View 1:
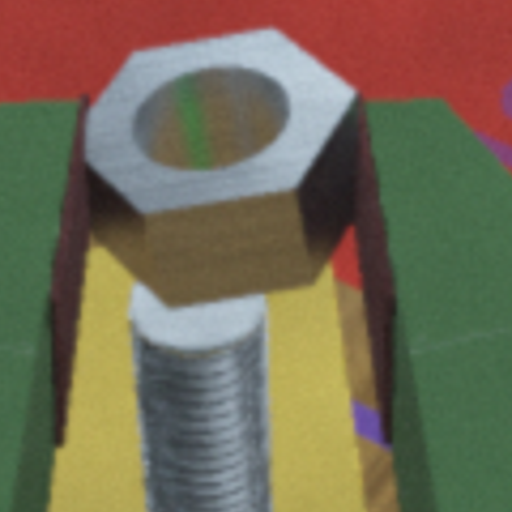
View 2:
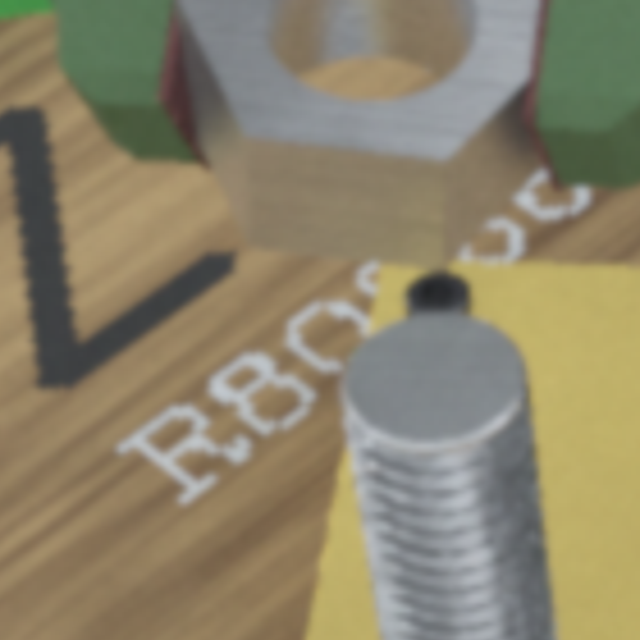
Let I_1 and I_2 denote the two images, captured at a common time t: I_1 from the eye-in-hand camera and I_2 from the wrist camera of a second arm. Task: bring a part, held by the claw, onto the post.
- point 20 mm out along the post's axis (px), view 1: (187, 132)
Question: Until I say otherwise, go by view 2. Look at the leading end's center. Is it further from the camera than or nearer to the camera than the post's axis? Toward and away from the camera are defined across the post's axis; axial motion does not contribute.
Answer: further
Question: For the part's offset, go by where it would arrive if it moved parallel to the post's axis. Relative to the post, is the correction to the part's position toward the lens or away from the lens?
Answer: Toward the lens
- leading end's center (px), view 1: (233, 216)
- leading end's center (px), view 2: (369, 135)
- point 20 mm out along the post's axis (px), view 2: (400, 137)
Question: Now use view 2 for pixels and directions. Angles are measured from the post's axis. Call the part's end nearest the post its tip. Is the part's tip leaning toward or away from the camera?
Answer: It's leaning away from the camera.
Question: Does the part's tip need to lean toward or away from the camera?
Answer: It needs to lean toward the camera.
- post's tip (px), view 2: (433, 376)
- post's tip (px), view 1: (197, 298)
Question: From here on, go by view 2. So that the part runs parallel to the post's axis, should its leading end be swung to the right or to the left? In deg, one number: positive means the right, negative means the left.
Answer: 6
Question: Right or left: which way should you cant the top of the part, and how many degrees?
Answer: Left, 6 degrees
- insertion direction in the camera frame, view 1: [0.02, 0.69, 0.72]
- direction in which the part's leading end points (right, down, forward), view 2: [-0.04, 0.54, 0.84]
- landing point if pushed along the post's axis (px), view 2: (395, 316)
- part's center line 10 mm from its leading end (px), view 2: (370, 20)
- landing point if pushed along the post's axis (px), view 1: (237, 341)
